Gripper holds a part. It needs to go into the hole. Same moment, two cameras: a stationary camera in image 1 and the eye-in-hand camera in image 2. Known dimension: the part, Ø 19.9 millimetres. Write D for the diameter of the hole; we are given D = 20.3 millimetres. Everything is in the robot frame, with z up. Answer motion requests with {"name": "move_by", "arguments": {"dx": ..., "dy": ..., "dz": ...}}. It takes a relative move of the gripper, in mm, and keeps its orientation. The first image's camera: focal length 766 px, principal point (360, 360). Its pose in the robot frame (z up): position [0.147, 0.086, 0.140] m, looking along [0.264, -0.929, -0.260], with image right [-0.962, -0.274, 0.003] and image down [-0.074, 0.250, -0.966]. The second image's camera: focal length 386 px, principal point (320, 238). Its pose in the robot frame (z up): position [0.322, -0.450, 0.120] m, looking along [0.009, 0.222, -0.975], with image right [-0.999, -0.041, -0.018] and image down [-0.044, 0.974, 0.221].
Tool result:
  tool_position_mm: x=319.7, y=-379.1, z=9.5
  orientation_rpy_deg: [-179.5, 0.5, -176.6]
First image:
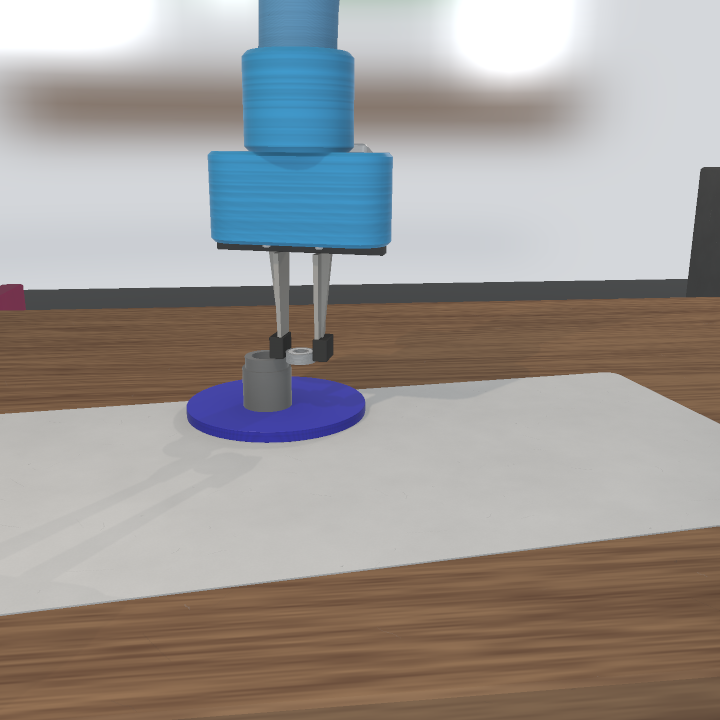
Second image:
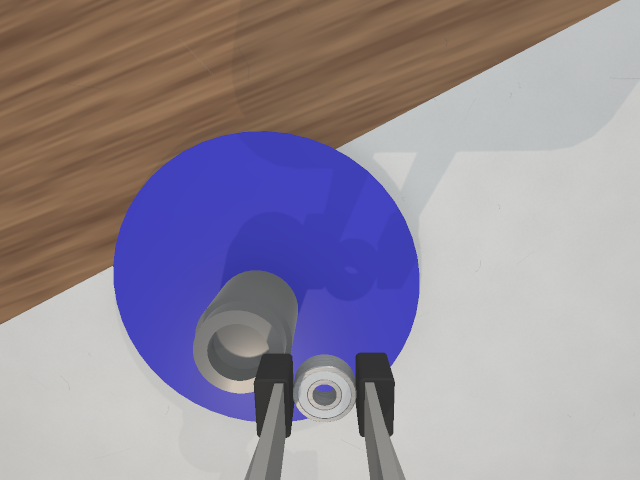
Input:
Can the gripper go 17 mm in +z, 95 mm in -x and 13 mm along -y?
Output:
{"name": "move_by", "arguments": {"dx": -95.0, "dy": -13.0, "dz": 17.0}}
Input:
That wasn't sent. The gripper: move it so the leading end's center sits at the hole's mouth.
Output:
{"name": "move_by", "arguments": {"dx": 28.4, "dy": -8.8, "dz": -0.3}}
